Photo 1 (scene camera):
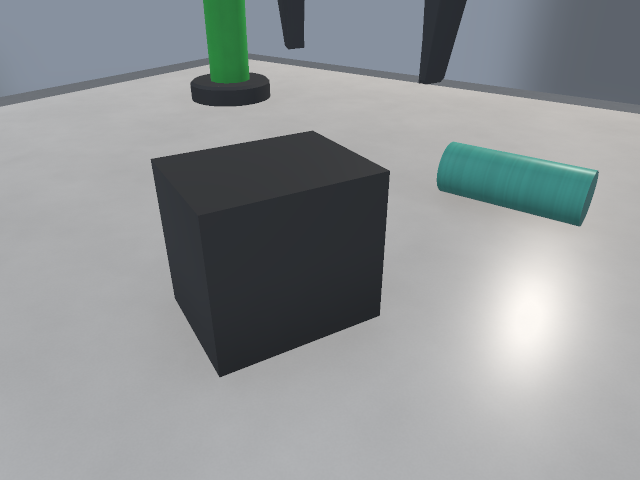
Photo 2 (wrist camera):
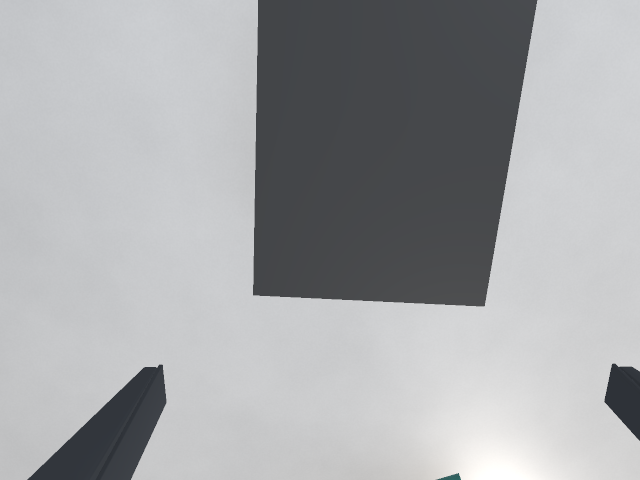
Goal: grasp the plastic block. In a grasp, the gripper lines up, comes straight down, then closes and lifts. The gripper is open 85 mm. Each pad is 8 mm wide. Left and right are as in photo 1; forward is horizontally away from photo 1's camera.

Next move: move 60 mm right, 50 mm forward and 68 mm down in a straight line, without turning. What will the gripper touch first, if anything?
Nothing
